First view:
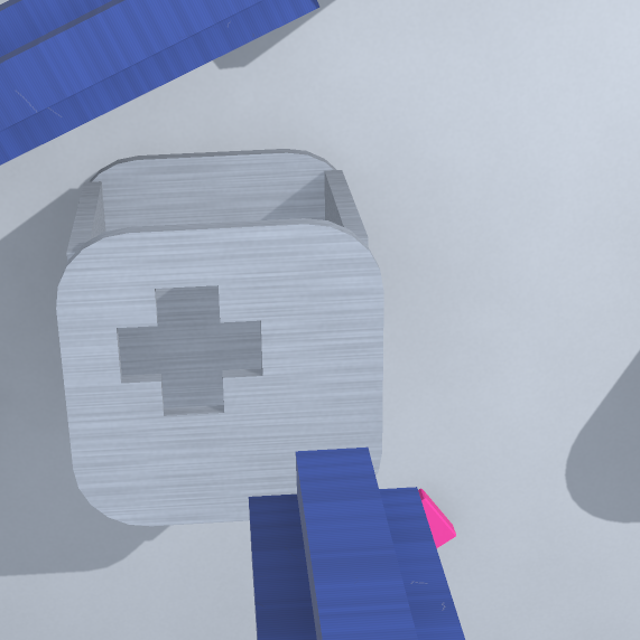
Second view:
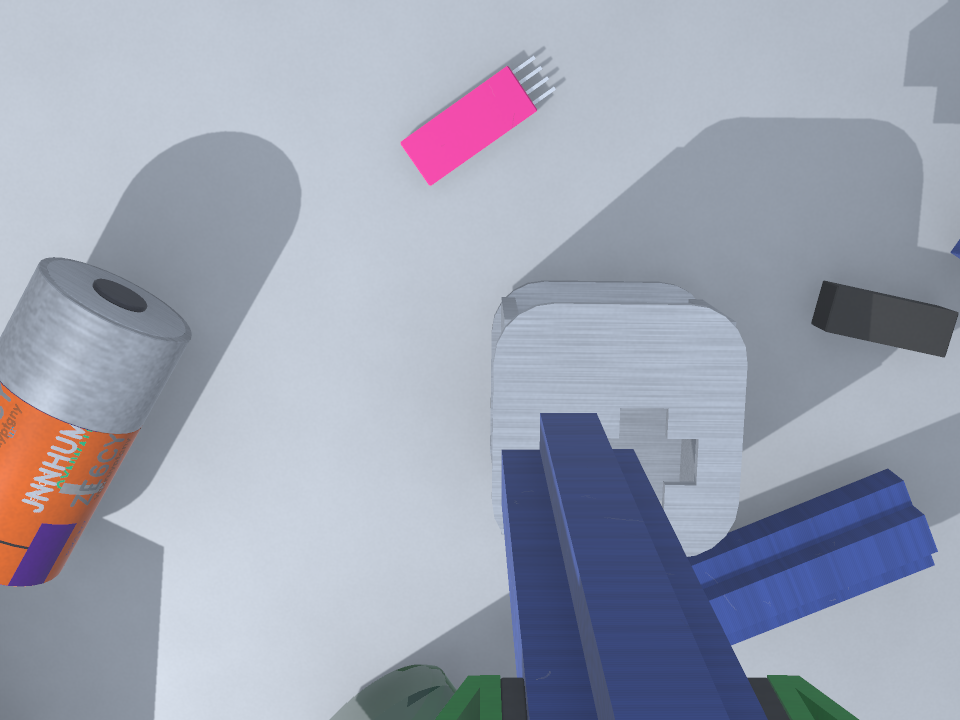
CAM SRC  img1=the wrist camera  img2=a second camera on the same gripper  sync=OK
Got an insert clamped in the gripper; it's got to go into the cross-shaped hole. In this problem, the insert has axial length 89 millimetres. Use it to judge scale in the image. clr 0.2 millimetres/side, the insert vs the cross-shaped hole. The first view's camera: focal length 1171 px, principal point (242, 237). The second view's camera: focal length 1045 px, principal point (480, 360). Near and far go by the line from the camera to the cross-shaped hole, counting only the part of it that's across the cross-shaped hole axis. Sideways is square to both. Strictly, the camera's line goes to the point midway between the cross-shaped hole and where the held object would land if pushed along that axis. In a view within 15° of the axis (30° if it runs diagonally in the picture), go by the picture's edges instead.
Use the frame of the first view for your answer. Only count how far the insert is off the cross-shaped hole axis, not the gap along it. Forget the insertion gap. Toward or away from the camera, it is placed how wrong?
Too far away from the camera
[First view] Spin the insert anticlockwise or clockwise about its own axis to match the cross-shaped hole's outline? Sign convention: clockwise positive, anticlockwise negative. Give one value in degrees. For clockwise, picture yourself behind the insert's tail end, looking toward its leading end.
+0.6
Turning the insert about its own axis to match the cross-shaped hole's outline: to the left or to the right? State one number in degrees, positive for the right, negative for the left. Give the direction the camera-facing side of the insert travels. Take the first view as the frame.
+0.6
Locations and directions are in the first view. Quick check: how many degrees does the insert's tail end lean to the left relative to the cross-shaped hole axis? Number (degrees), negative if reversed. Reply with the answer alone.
+0.6
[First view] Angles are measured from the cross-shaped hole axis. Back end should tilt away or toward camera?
away
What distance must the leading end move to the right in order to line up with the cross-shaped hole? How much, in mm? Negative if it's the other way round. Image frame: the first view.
-17
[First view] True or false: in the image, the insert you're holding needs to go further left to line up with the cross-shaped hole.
True
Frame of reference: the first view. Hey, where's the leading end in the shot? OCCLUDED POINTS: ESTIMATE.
(333, 522)
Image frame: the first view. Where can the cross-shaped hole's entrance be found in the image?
(190, 352)
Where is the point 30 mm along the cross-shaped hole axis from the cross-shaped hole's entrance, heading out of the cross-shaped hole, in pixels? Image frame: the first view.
(191, 463)
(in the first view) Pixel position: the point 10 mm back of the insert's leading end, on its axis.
(342, 571)
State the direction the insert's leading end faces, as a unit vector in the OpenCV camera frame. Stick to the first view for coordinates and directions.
[-0.03, -0.34, 0.94]
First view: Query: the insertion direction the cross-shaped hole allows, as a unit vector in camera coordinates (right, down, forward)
[-0.04, -0.37, 0.93]
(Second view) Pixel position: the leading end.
(567, 475)
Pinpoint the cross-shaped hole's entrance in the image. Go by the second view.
(642, 461)
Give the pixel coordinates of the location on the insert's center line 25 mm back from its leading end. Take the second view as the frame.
(584, 537)
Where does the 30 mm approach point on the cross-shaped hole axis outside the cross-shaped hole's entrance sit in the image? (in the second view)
(670, 514)
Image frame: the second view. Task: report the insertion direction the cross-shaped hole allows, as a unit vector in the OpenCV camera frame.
[0.00, -0.20, 0.98]
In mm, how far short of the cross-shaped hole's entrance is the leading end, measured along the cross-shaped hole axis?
33 mm
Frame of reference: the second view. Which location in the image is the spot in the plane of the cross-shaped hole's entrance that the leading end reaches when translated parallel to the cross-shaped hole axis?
(552, 422)
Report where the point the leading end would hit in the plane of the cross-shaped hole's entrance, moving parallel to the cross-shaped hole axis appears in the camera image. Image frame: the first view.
(307, 390)
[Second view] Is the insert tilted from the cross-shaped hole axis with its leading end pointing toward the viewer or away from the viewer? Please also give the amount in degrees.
2.1 deg toward
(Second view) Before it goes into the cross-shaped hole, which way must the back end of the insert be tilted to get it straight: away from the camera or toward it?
The back end must be tilted 2.1° toward the camera.
